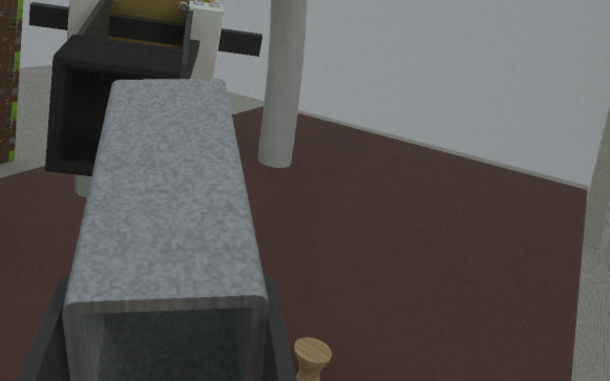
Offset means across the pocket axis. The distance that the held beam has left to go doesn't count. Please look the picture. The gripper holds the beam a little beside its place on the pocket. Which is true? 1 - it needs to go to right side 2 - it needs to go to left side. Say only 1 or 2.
2

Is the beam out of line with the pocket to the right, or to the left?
right

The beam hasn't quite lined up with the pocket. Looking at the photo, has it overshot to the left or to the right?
It has overshot to the right.

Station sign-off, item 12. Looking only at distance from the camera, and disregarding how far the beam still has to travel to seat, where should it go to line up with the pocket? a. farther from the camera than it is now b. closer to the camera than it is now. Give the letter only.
a

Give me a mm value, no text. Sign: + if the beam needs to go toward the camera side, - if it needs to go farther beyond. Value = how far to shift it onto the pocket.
-12.0

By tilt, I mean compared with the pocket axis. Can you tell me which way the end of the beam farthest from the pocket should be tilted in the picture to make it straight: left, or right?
Left

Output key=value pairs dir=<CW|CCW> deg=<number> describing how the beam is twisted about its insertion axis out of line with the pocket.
dir=CCW deg=8

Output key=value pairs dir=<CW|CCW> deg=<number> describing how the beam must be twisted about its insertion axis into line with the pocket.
dir=CW deg=8

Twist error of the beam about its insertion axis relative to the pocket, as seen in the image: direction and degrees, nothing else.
counterclockwise 8°

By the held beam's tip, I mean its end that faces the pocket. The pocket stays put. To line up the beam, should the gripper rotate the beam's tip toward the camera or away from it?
Rotate the tip 7° away from the camera.

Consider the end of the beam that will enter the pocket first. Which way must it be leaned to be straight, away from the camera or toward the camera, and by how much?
Away from the camera, 7°
